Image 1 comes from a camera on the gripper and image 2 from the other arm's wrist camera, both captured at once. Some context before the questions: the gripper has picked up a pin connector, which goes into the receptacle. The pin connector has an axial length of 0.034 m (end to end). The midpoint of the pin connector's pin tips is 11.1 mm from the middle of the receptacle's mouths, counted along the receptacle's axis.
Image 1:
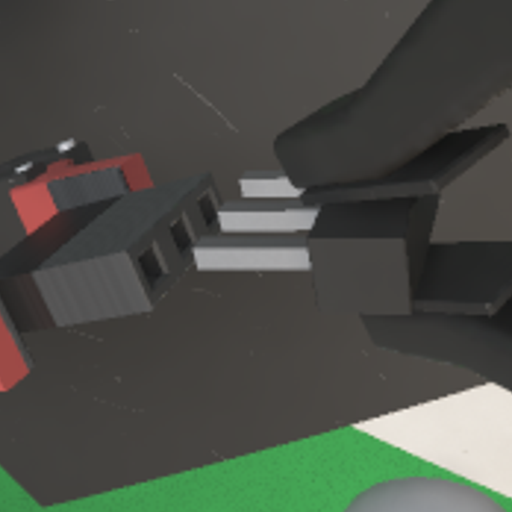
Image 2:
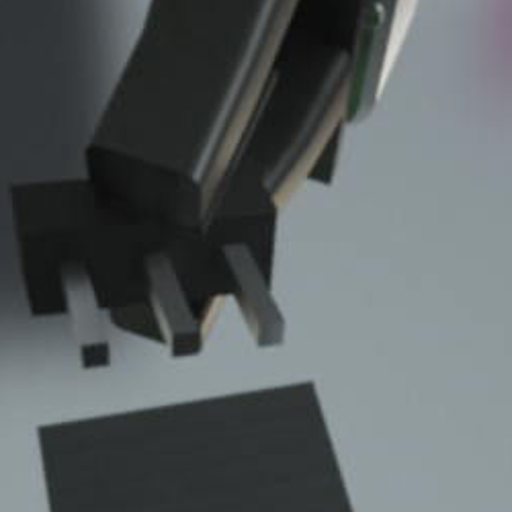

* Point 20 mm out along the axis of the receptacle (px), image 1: x=281, y=214
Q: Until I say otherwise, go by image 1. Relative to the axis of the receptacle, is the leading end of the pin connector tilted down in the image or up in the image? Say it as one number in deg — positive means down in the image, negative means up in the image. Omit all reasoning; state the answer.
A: -11
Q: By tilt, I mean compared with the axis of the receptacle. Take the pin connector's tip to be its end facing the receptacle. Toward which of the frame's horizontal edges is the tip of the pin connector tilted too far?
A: Toward the top edge
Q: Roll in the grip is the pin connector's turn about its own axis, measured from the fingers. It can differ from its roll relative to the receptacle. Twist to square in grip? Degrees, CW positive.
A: +6°
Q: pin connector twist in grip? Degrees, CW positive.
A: -6°
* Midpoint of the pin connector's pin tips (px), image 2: x=185, y=344
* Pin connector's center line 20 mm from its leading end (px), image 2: x=154, y=265
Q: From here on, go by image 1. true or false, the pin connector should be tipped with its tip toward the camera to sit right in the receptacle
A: false
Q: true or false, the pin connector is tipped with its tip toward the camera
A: true
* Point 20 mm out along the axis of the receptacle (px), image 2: x=152, y=314
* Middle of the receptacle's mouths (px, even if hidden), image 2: x=178, y=428
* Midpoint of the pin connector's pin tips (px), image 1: x=223, y=216
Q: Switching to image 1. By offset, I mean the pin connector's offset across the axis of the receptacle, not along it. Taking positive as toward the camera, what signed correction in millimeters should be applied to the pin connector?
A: -3.9 mm
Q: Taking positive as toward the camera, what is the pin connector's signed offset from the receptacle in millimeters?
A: +3.9 mm
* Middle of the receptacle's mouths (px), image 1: x=183, y=235
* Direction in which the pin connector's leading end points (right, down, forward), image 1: [-0.97, -0.01, 0.26]
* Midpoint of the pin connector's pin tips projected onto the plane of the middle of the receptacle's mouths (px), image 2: x=201, y=410
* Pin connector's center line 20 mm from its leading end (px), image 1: x=337, y=215
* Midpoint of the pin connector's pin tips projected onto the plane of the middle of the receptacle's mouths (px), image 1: x=170, y=228
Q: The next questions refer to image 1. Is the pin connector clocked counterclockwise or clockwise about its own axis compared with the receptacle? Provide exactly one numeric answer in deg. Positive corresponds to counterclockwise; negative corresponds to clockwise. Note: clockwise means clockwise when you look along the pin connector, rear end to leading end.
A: +5
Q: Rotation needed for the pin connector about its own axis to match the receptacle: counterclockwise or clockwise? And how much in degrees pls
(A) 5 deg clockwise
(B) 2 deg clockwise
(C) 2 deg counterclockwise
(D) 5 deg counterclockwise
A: A
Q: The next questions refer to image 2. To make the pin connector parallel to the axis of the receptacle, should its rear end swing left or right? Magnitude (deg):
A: Right, 5 deg
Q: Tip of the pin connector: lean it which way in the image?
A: Left
